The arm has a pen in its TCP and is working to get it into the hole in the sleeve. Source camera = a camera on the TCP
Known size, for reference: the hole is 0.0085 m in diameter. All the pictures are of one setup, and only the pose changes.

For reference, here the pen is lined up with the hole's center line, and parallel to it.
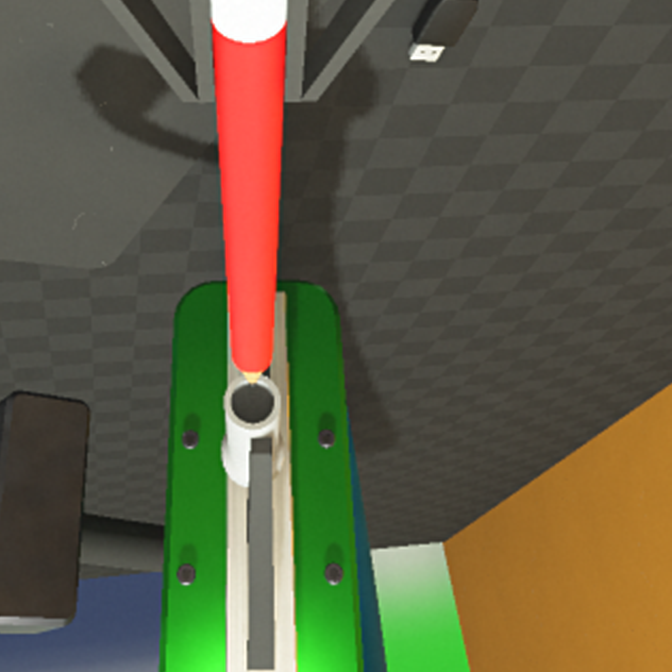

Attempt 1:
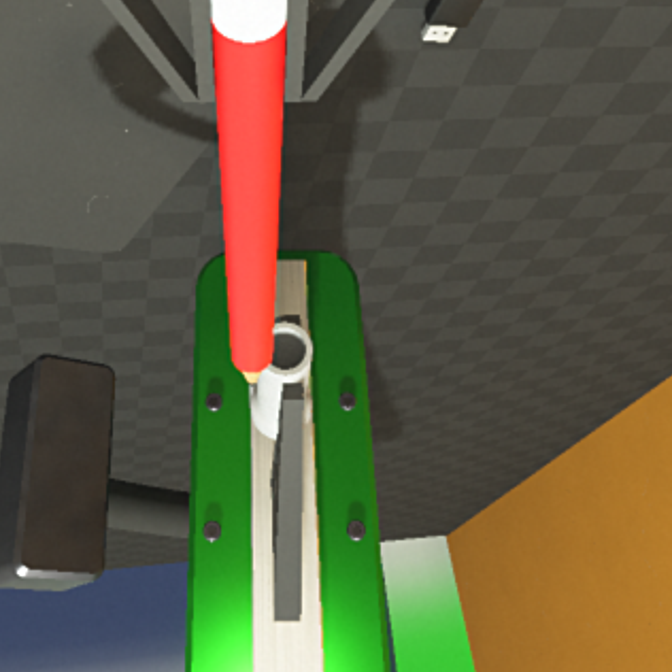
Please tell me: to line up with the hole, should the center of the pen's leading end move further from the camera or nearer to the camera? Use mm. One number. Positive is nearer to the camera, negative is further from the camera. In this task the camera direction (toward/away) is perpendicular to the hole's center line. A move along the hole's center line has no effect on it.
-11
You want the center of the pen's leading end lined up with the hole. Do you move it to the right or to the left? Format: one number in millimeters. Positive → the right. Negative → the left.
6
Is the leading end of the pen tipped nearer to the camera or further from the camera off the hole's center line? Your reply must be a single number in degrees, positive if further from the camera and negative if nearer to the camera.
0
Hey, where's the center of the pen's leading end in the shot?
[252, 385]
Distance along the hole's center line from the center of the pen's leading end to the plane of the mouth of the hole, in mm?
9 mm

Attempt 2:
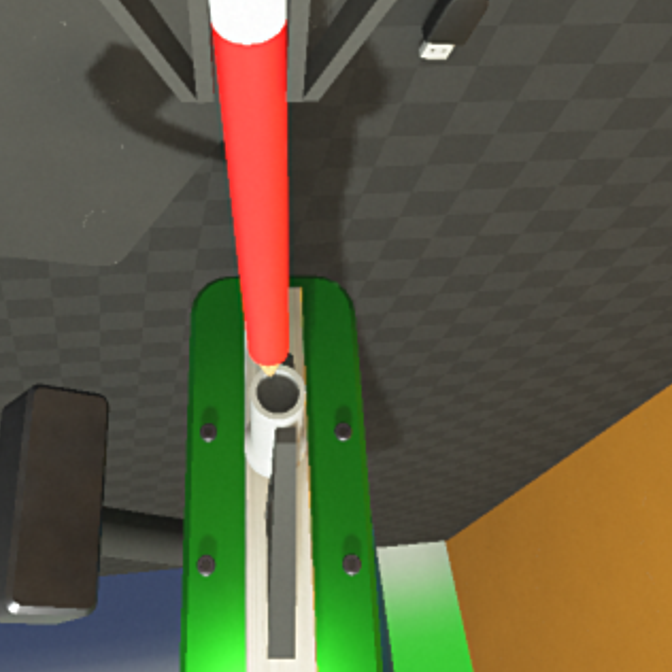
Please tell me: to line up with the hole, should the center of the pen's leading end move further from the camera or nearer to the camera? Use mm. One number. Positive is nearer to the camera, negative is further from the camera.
-1
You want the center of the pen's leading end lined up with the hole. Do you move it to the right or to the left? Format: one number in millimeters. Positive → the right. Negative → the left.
2
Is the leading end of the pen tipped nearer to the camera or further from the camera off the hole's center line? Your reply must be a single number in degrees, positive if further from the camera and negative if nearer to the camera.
1
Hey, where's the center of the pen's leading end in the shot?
[270, 377]
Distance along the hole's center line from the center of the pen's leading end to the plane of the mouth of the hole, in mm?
12 mm

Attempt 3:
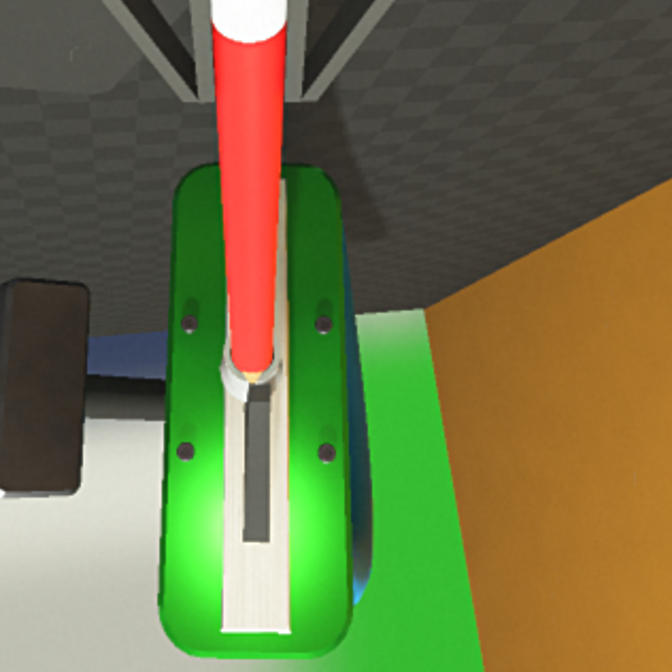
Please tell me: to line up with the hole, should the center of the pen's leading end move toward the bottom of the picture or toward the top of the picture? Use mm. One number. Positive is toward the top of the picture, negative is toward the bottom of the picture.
6
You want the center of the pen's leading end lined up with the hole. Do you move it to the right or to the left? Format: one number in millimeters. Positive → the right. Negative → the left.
0
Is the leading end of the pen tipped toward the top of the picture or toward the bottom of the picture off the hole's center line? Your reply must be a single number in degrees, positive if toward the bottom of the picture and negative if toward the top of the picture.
14
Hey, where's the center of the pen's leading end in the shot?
[252, 385]
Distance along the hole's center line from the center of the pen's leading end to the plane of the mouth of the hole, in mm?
Hard to tell from nearly end-on: probably 0 to 11 mm. A side view would help.

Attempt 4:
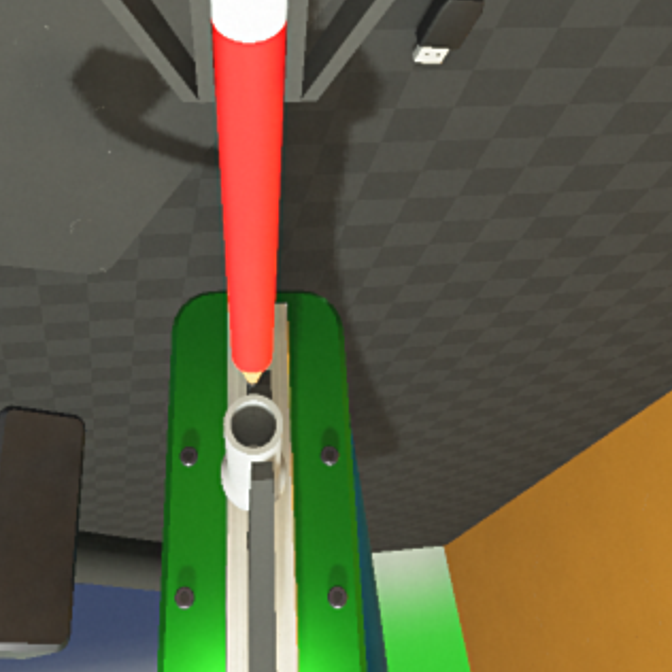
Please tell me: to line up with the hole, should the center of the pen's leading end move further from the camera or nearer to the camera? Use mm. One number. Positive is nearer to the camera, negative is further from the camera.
6
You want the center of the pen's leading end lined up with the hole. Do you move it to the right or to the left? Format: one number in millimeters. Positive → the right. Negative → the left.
0
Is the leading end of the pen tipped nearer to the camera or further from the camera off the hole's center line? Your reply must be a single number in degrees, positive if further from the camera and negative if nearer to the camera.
0
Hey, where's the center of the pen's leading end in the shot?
[252, 385]
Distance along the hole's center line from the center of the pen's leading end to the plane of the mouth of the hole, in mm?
3 mm
